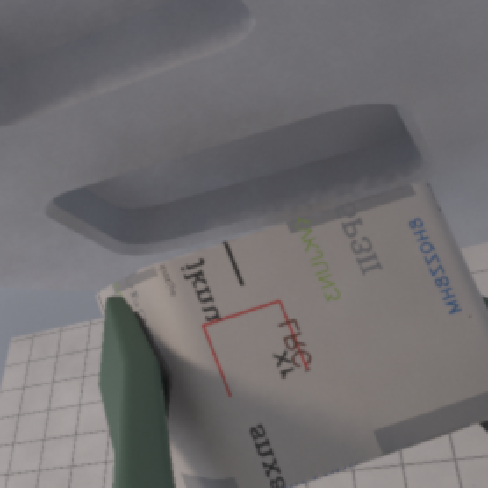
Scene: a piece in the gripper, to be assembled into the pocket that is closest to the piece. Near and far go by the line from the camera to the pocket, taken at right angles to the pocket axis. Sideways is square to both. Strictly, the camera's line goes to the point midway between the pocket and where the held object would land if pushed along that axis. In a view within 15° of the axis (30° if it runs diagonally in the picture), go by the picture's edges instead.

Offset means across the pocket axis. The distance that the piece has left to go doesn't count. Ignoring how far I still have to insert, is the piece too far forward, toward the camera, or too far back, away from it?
It's too far back.
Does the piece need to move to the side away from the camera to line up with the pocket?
No
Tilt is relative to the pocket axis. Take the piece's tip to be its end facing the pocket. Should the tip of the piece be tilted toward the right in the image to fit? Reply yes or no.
yes
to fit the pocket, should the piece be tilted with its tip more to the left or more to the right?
right
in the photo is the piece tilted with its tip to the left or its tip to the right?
left
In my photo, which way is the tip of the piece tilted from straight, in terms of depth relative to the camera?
Toward the camera
